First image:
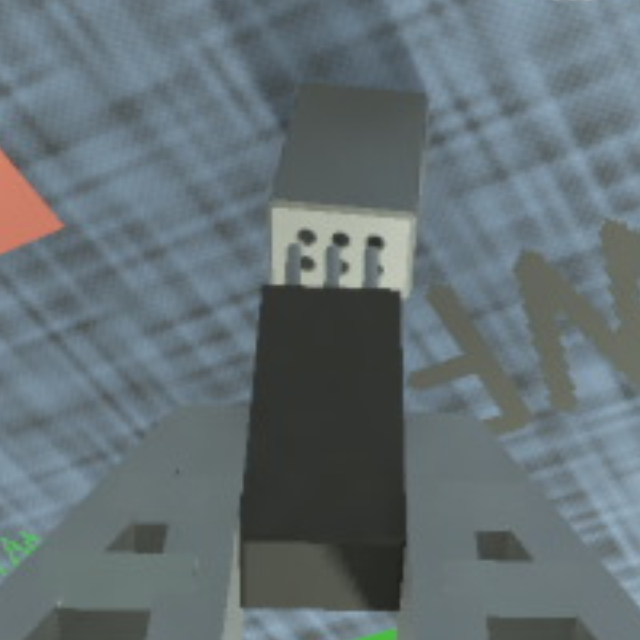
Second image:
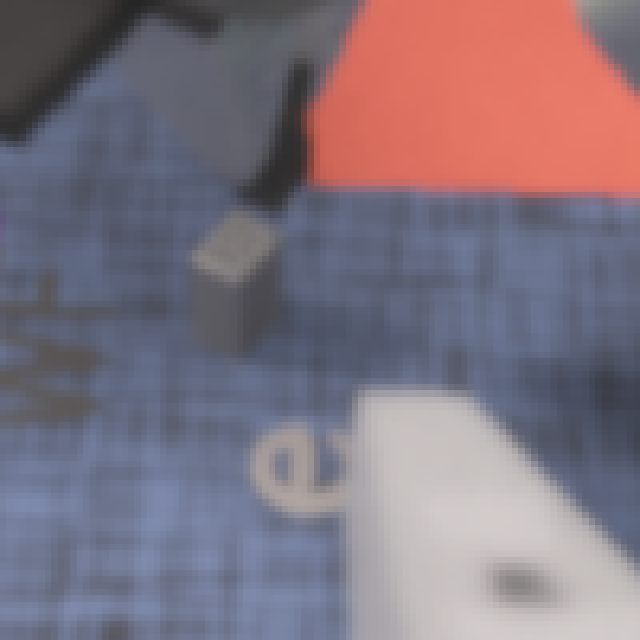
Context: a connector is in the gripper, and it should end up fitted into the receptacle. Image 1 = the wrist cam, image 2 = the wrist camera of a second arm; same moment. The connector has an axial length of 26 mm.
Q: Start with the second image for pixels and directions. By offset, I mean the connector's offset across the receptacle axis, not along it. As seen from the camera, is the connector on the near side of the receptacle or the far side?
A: near

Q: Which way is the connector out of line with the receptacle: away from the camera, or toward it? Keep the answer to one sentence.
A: It is out of line toward the camera.

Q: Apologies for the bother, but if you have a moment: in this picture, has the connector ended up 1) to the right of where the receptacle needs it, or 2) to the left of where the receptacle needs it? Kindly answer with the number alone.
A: 1

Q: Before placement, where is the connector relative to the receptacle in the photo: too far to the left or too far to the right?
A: It's too far to the right.

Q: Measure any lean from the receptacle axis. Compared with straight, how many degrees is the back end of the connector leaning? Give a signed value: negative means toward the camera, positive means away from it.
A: -5°

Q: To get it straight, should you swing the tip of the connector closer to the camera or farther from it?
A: closer

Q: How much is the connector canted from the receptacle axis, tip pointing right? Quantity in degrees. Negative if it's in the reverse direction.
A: 3

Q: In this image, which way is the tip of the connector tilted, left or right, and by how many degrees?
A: Right, 3 degrees
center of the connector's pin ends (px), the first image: (332, 265)
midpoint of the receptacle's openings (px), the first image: (339, 254)
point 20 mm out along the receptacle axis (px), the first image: (304, 447)
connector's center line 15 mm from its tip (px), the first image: (326, 425)
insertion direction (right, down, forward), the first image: [0.05, -0.65, 0.76]
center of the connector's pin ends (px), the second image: (275, 215)
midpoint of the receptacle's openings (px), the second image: (237, 243)
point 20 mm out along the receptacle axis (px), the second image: (237, 133)
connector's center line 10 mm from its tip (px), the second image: (273, 163)
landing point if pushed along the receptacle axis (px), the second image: (275, 264)
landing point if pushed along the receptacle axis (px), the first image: (347, 186)
